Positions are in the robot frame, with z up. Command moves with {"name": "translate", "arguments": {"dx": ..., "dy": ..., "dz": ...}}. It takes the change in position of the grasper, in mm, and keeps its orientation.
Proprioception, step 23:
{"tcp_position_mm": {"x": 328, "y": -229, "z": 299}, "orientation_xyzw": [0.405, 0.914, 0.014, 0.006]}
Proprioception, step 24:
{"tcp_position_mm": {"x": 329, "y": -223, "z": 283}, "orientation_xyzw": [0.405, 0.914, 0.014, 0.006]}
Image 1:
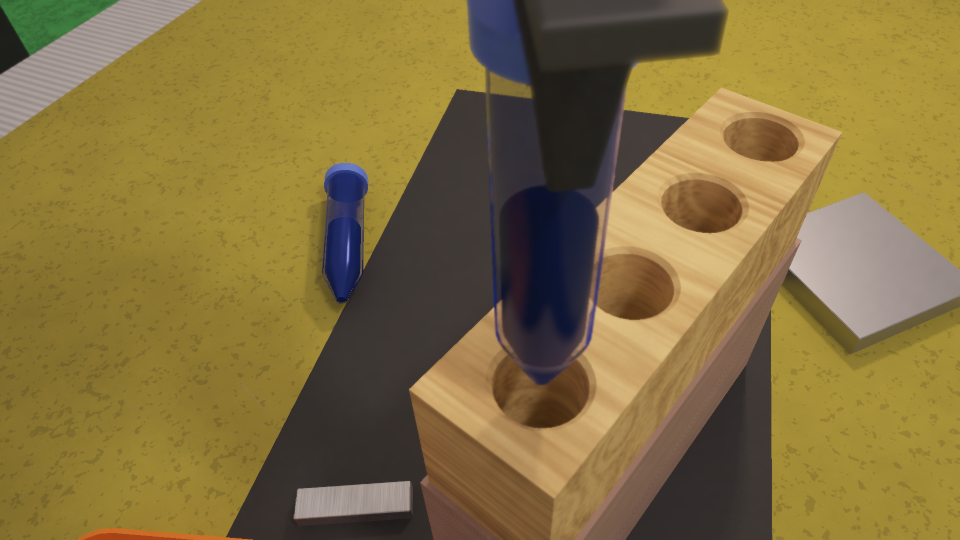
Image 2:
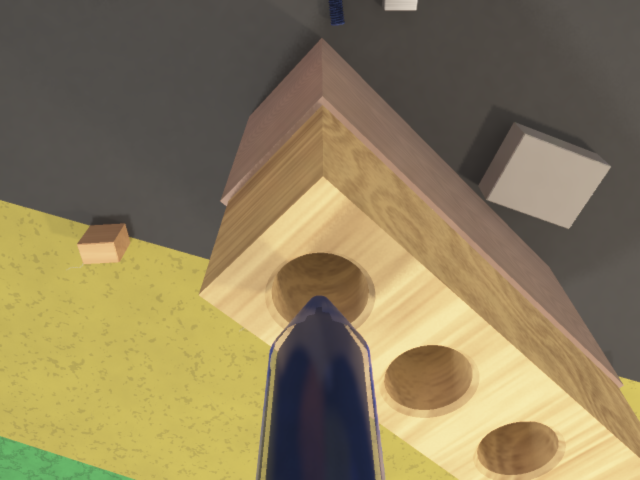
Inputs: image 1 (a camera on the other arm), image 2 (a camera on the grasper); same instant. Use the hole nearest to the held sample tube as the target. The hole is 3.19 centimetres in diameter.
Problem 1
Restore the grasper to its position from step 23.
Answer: {"name": "translate", "arguments": {"dx": -1, "dy": -6, "dz": 16}}
